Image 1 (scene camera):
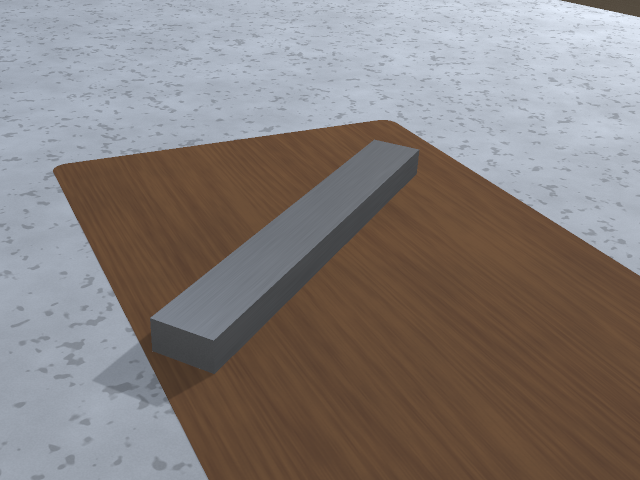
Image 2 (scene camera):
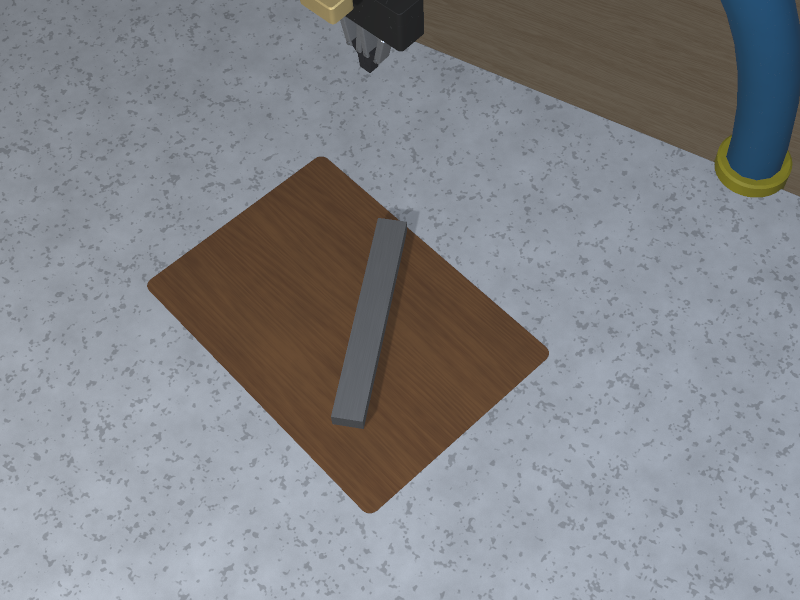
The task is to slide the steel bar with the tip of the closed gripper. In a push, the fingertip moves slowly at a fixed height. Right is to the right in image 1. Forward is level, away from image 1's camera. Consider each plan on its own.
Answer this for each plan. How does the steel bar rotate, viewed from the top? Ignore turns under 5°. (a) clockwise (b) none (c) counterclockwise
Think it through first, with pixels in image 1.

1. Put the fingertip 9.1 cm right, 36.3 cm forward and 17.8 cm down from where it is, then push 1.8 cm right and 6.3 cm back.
Center of mass: (312, 230)
Path: (348, 135) to (377, 170)
Looking along the push, its line passes 6.8 cm left of the center of mass.
Pushing on the left turns it clockwise.
Answer: a

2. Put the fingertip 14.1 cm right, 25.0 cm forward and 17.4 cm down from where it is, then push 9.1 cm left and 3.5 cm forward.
Center of mass: (312, 230)
Path: (433, 197) to (292, 170)
Looking along the push, its line passes 6.6 cm right of the center of mass.
Pushing on the right turns it counterclockwise.
Answer: c

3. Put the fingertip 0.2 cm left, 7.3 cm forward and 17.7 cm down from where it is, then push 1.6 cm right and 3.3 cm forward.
Center of mass: (312, 230)
Path: (159, 365) to (206, 323)
The line of the push goes through the center of mass.
That leaves almost no lever to turn it.
Answer: b

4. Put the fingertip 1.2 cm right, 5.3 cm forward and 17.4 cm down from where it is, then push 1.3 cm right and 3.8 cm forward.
Center of mass: (312, 230)
Path: (183, 391) to (224, 338)
The line of the push goes through the center of mass.
That leaves almost no lever to turn it.
Answer: b

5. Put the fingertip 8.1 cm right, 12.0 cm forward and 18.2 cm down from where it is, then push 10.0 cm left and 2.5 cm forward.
Center of mass: (312, 230)
Path: (344, 321) to (152, 286)
Looking along the push, its line passes 8.2 cm left of the center of mass.
Pushing on the left turns it clockwise.
Answer: a

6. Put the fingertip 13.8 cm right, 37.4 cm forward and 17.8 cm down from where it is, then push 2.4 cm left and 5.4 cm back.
Center of mass: (312, 230)
Path: (409, 132) to (384, 158)
The line of the push goes through the center of mass.
That leaves almost no lever to turn it.
Answer: b
